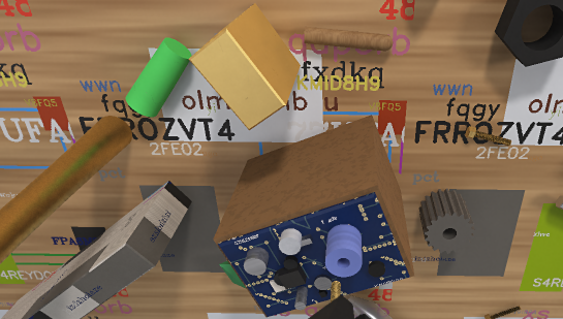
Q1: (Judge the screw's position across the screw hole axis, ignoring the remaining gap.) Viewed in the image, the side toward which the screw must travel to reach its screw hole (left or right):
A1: Right

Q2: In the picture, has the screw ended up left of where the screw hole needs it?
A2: Yes

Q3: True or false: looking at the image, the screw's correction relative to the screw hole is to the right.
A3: True

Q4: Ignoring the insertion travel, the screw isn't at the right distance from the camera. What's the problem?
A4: It's too far from the camera.

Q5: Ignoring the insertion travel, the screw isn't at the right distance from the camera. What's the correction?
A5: Bring it closer to the camera.

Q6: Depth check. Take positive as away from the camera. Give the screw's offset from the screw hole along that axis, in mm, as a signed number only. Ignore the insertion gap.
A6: +1.9
